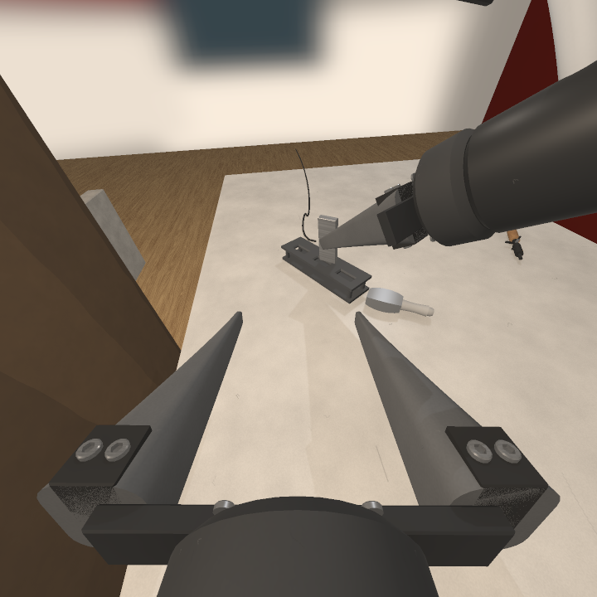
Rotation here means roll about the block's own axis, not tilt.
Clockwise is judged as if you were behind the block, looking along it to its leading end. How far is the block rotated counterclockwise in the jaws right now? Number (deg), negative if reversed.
18
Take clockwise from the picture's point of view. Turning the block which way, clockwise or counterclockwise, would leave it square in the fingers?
Clockwise
